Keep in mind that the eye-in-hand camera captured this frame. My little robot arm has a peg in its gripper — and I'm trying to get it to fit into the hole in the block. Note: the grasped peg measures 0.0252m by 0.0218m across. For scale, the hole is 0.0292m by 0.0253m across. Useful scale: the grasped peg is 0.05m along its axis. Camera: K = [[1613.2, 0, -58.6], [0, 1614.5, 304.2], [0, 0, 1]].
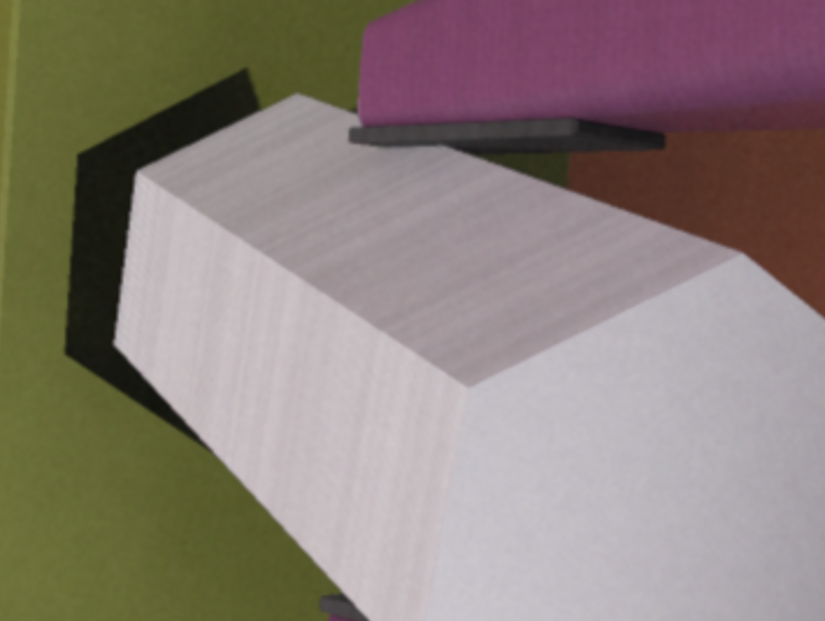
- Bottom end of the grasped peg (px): (271, 267)
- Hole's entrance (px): (233, 263)
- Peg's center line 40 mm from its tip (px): (561, 461)
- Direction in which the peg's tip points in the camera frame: [-0.16, -0.26, 0.95]
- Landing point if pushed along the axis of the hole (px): (247, 265)
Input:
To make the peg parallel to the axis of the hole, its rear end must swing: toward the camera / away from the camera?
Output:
Away
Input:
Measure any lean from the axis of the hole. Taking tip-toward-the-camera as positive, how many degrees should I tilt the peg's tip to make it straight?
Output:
1.7 degrees
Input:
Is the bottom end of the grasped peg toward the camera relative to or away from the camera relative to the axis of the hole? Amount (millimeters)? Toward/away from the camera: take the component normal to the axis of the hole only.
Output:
Away, 1 mm
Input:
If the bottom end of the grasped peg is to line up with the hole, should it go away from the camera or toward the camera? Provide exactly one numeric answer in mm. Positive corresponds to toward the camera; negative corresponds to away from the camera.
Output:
1
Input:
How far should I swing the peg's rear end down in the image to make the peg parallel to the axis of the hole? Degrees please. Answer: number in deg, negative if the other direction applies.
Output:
-11.1
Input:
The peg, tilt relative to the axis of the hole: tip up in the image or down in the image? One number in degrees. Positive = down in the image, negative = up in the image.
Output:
-11.1
